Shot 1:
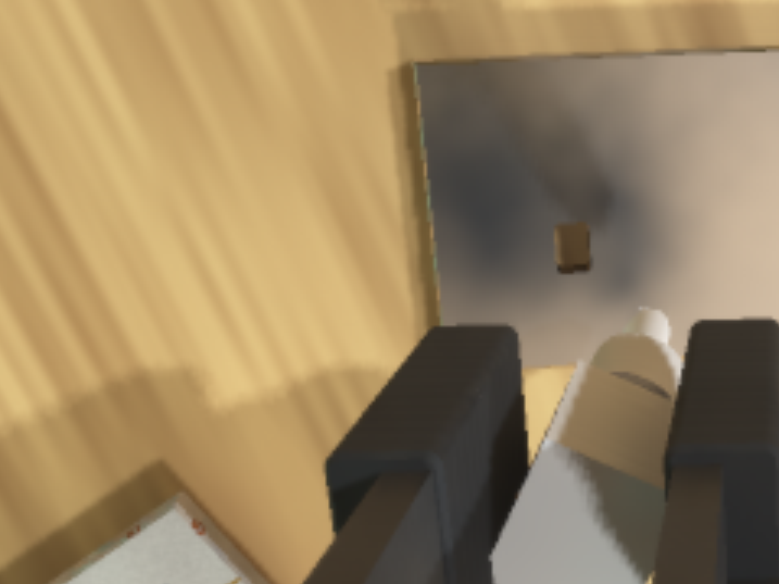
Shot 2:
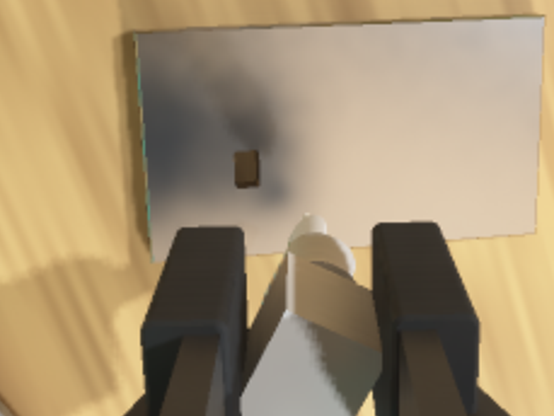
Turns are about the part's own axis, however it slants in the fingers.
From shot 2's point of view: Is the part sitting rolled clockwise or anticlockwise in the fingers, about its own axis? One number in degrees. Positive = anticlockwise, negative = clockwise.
-27
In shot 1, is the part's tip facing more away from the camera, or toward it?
Away
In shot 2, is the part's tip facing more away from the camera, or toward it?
Away
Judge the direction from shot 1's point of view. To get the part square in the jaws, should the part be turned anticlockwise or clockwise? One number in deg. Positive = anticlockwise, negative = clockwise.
+27
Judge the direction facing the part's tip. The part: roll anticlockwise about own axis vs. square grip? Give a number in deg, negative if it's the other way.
+27
